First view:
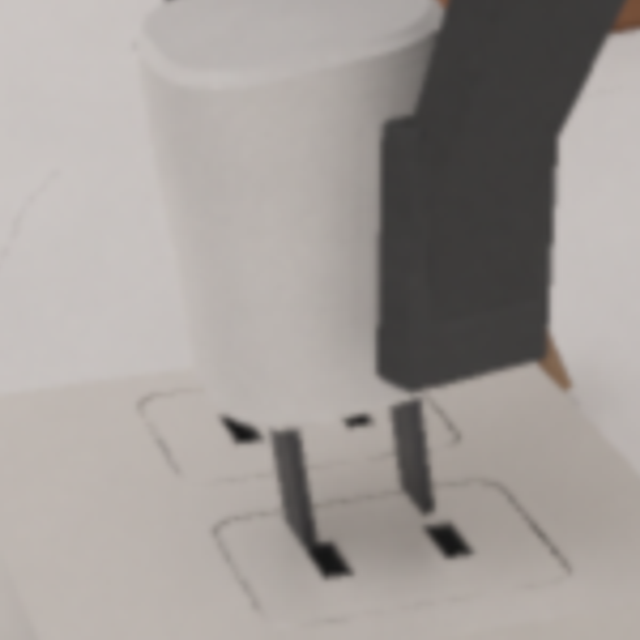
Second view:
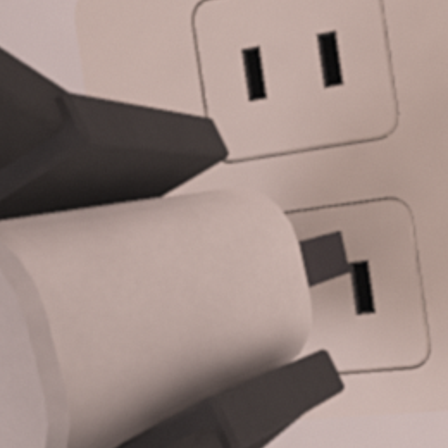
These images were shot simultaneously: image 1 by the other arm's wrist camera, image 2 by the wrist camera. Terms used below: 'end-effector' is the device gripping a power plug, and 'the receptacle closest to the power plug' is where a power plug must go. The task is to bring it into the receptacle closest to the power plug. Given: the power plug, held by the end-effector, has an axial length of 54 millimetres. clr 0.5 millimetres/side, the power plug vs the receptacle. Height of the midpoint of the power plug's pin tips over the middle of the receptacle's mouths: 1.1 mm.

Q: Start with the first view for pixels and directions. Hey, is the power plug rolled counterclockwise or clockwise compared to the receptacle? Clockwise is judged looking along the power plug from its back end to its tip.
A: counterclockwise
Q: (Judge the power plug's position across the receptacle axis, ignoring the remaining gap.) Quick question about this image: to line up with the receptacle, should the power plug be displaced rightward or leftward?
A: It should be displaced rightward.
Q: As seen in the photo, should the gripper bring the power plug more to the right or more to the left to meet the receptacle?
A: It should bring it more to the right.
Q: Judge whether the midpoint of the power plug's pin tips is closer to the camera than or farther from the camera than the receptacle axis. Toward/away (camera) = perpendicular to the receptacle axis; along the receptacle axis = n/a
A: farther
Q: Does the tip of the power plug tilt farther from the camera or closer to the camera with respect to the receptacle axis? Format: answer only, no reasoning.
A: farther
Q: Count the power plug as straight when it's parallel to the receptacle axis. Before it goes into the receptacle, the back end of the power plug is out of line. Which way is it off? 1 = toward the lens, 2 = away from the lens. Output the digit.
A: 1
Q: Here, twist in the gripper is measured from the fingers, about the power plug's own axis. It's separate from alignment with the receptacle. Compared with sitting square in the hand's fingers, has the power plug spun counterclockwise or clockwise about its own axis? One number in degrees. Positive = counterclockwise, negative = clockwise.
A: -18
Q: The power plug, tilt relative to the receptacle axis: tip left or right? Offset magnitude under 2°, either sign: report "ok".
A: right
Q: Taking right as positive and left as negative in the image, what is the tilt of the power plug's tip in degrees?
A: 6°
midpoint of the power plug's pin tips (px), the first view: (360, 519)
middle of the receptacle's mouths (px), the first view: (388, 550)
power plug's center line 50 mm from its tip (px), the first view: (291, 54)
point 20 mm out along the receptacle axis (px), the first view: (383, 365)
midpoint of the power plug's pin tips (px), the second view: (307, 257)
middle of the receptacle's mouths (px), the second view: (323, 291)
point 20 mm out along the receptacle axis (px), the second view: (247, 315)
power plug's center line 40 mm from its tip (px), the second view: (75, 328)
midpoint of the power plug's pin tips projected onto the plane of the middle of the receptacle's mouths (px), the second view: (311, 257)
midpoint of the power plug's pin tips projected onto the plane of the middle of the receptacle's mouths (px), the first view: (361, 529)
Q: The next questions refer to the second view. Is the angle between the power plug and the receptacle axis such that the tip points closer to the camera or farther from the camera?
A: closer
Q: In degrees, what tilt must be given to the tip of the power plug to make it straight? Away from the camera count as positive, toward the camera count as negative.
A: +7°
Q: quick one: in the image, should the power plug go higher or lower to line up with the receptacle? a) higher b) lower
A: b
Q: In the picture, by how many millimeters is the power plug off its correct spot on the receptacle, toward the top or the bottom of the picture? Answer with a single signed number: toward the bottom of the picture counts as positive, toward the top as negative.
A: -5.5 mm
